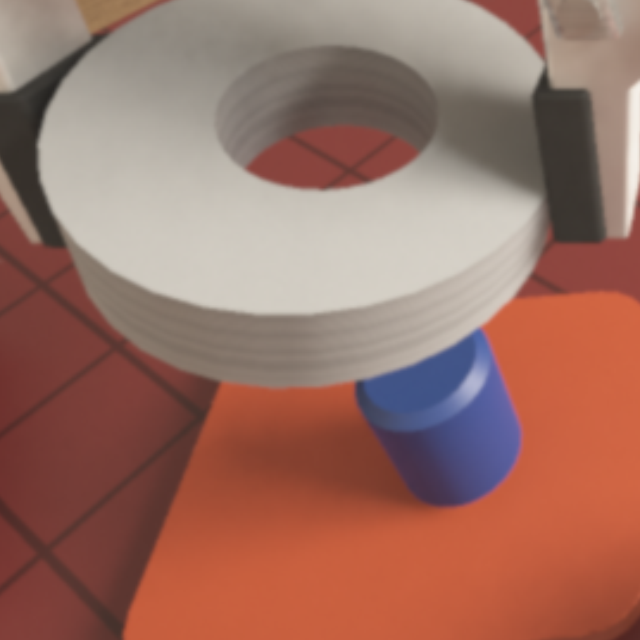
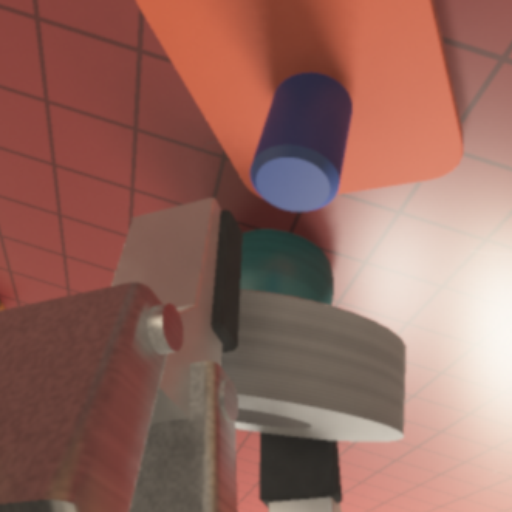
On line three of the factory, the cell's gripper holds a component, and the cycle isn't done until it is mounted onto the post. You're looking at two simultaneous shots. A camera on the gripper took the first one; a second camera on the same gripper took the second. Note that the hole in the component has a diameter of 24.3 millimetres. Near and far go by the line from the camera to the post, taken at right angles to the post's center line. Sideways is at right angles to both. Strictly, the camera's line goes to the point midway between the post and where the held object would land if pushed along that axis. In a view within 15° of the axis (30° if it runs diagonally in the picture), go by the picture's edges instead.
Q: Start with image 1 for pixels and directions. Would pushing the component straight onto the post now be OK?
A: Not yet. Swing the component's back end 12.2 degrees left and 10.1 degrees farther from the camera, pivoting on its leading end. Then guide it straight on.
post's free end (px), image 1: (420, 362)
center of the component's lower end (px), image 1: (338, 192)
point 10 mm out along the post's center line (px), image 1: (403, 327)
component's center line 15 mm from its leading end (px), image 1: (332, 113)
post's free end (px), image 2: (292, 185)
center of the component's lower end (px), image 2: (256, 335)
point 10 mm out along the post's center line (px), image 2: (284, 216)
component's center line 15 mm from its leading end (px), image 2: (245, 415)
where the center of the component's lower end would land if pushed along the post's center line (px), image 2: (293, 185)
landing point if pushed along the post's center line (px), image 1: (420, 360)

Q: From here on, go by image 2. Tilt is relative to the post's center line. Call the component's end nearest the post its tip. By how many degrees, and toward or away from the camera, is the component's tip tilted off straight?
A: 14.5 degrees, toward the camera.

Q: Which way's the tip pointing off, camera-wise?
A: Toward the camera.
